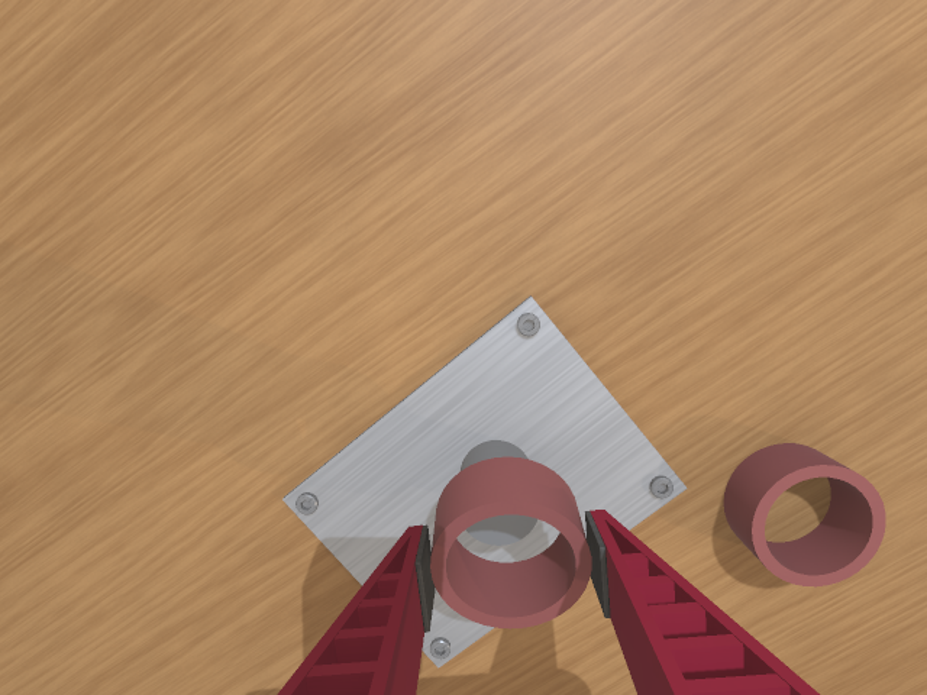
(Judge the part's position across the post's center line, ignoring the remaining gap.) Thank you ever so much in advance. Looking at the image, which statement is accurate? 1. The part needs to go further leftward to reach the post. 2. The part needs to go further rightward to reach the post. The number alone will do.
1
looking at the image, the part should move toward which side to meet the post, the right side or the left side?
the left side
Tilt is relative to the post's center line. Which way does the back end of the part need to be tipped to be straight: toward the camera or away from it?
The back end needs to be tipped toward the camera.
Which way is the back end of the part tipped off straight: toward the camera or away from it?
The back end is tipped away from the camera.
